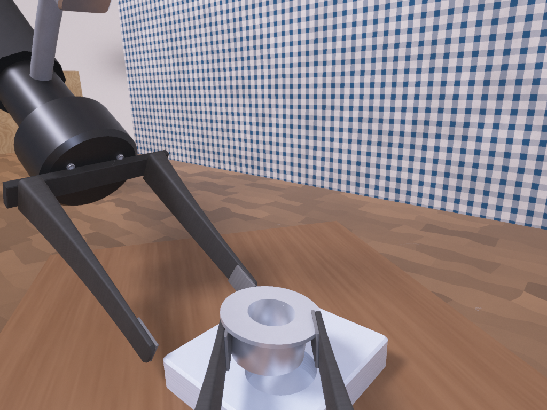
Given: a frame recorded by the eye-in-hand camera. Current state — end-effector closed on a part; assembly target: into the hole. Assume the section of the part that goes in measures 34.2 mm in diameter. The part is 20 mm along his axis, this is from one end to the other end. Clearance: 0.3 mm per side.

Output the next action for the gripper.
Tilt the part's rear end 6° to the left, pivoting on its leading end. Shift the part 6.0 mm to the right and 1.6 mm away from the viewer. Then slide it straight in.

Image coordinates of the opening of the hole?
[280, 367]

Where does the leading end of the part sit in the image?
[267, 349]

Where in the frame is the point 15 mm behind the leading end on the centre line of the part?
[270, 322]

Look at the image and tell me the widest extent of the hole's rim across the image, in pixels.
72 px

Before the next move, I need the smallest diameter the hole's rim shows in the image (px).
50 px

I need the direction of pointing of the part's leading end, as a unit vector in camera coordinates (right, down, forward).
[-0.09, 0.95, 0.30]

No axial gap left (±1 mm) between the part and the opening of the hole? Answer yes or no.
No

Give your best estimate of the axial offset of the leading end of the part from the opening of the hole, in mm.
11.7 mm

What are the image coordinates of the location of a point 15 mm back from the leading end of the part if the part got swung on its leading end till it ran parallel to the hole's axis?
[266, 322]

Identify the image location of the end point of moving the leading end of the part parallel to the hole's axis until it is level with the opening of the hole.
[268, 370]
